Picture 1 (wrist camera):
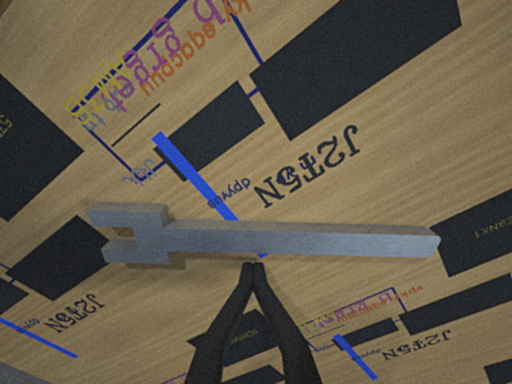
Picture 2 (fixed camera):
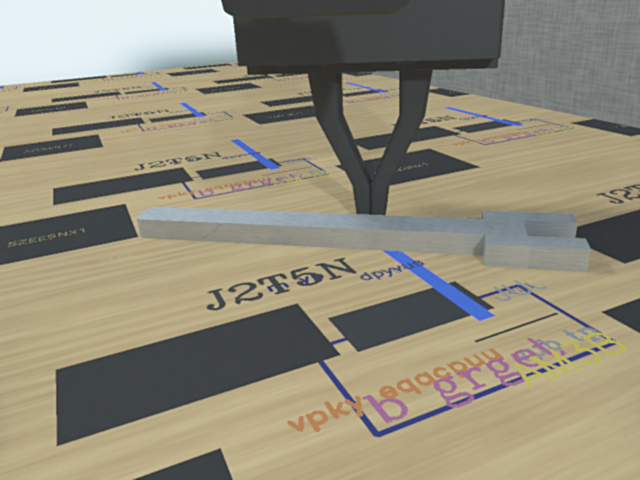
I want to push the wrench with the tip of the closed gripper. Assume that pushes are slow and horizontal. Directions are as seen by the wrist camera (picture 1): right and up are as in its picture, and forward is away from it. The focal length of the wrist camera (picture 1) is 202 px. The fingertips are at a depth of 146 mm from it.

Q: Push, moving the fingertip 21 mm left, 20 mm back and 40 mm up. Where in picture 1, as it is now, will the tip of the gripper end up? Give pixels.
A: (219, 215)

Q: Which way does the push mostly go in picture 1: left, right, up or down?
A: up

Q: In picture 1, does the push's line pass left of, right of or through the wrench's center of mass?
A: Left of it

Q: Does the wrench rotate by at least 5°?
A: Yes

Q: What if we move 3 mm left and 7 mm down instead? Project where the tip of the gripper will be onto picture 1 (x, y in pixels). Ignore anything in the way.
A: (248, 278)

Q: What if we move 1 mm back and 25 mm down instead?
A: (253, 303)

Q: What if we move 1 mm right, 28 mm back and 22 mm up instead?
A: (254, 248)
